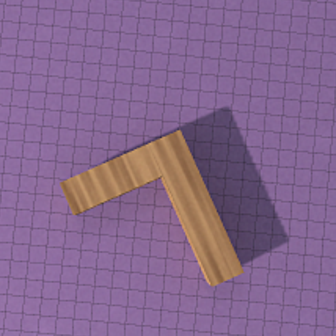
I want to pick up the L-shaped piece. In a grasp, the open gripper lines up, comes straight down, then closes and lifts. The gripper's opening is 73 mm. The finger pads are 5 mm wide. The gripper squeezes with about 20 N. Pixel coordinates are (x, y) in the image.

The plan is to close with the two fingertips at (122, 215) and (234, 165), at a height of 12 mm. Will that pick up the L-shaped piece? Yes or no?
Yes
